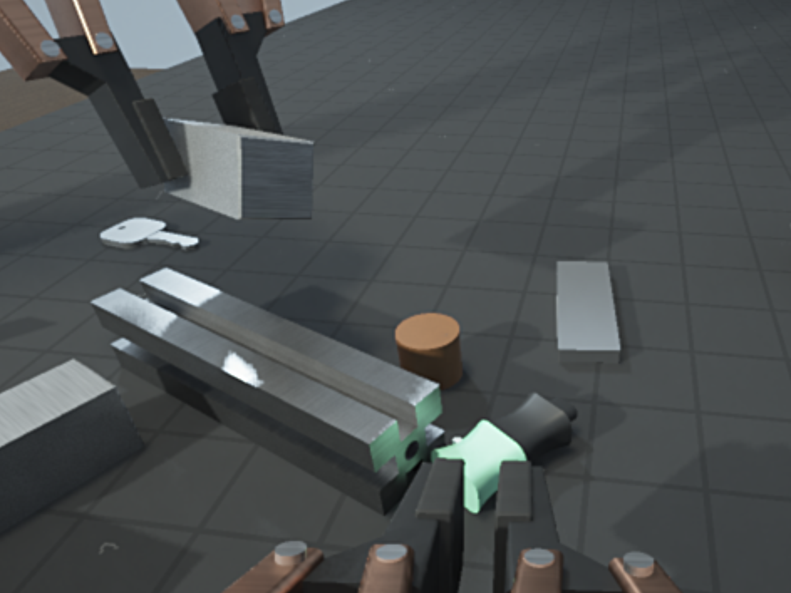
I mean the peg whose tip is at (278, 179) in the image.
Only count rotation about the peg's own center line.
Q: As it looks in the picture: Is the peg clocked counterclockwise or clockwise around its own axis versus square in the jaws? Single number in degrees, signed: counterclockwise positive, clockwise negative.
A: -18
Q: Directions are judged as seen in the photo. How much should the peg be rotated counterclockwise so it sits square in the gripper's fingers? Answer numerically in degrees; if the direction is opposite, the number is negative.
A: 18
